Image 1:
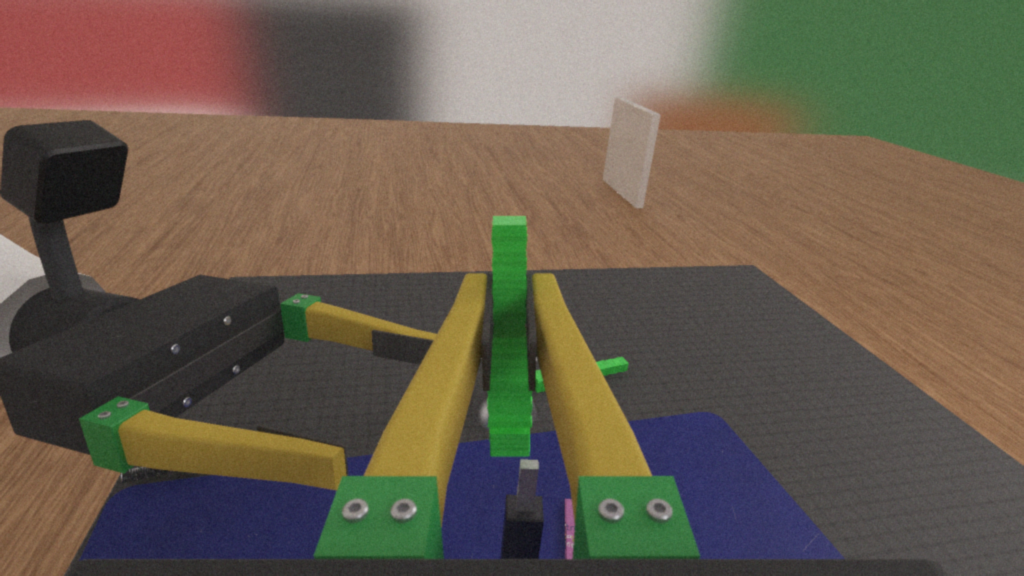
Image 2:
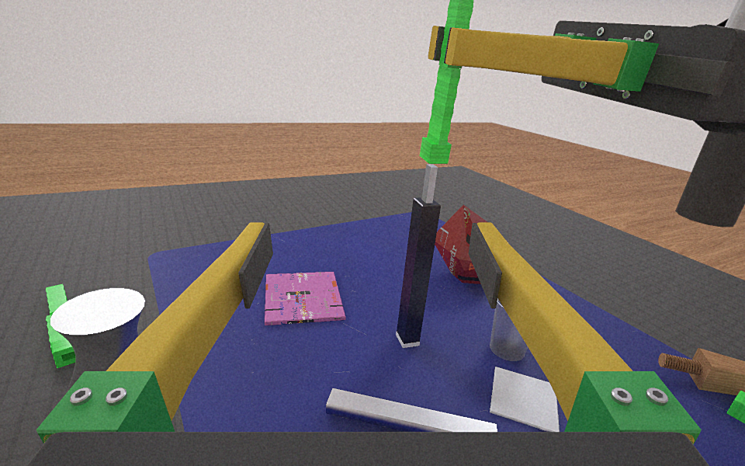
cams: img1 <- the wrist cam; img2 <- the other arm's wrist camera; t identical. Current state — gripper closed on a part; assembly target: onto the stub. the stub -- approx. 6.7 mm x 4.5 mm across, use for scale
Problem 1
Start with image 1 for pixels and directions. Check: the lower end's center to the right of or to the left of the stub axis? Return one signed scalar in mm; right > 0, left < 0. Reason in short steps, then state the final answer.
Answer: Lower end at [509, 445], stub at [529, 464]
Gap along the axis ≈ 5.6 mm
Pushed straight on, it lands at [508, 456]
Its miss has a component of 21.3 px left
Scale that way ≈ 2.66 px/mm
Offset = 21.3 / 2.66 = 8.0 mm
Answer: -8.0
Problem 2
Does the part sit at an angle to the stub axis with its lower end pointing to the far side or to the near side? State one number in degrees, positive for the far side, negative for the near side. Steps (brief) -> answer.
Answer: Lower end at [509, 445]
50 mm back along its center line: [509, 331]
If it were straight, that would be at [520, 331]
The difference has a component of 0.7 px to the near side
At about 1.6 px/mm, that's 0.7 / 1.6 = 0.4 mm
Its upper end leans asin(0.4 / 50) = 0° that way
Answer: 0
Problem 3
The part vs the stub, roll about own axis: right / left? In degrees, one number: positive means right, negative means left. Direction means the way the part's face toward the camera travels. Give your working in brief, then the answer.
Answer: Across its lower end, its midline runs from [490, 445] to [529, 445]
Matched to the stub, that would run from [490, 445] to [529, 445]
So it's rolled about 0°
Answer: 0
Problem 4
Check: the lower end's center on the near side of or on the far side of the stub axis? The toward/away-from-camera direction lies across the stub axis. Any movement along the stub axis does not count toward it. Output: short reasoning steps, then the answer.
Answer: Image 1: lower end at [509, 445], stub at [529, 464]
Image 2: lower end at [433, 159], stub at [432, 165]
Let g be the gap along the axis, d the offset away from image 1's camera, and s the offset to the right in image 1
s ≈ -8.0 mm
In image 1 it looks 5.8 mm out along the axis: 0.71 g + 0.71 d + 0.02 s = 5.8
In image 2 it looks 3.4 mm out along the axis: 0.97 g - 0.09 d + 0.22 s = 3.4
Solving: g = 5.6 mm, d = 2.8 mm
Answer: Far side
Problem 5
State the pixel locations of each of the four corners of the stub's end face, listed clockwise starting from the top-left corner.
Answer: [520, 459], [538, 460], [538, 469], [520, 468]
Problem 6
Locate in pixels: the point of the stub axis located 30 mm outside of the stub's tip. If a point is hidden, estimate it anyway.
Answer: [536, 400]
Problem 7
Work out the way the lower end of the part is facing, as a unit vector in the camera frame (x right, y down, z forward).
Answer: [0.00, 0.89, 0.46]
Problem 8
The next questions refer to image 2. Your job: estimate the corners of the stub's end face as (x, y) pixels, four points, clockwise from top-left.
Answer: [426, 164], [433, 164], [437, 167], [430, 167]
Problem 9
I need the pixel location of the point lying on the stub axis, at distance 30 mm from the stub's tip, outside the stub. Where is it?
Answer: [439, 114]
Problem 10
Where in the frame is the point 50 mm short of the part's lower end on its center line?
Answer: [449, 67]
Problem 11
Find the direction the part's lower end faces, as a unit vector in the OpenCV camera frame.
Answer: [-0.10, 0.88, 0.46]
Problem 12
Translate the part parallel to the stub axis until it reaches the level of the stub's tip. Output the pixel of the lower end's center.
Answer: [432, 169]
